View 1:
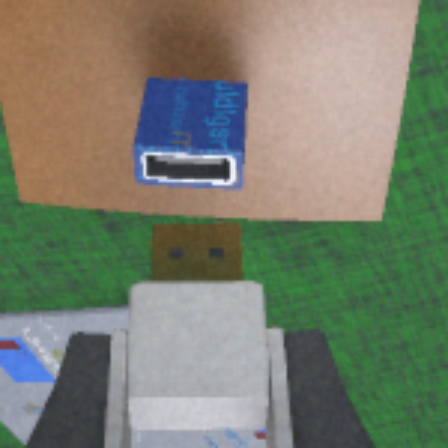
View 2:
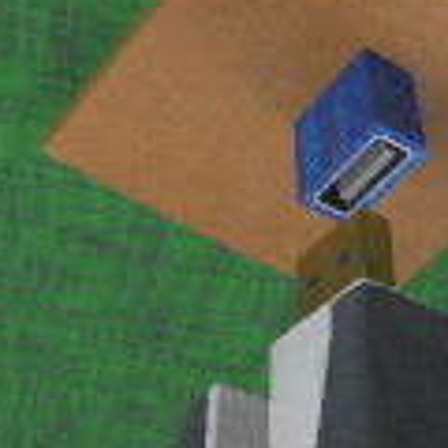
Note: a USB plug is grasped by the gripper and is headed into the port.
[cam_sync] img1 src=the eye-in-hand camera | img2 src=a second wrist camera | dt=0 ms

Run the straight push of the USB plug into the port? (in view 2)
No. Tilt the USB plug's tail end 3 degrees right and 5 degrees closer to the camera, pivoting on its leading end. Move the USB plug 3.0 mm right. Then push it straight in.
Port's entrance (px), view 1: (188, 168)
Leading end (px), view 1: (196, 232)
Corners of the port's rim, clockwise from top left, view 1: (145, 154), (231, 158), (231, 181), (146, 176)
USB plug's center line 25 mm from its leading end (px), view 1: (197, 382)
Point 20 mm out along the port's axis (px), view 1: (174, 275)
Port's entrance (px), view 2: (362, 176)
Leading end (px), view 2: (342, 239)
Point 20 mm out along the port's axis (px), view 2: (376, 297)
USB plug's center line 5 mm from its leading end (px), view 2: (344, 273)
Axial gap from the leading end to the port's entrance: 10.5 mm
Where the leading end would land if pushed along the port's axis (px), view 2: (337, 178)
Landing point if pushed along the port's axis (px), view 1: (202, 179)
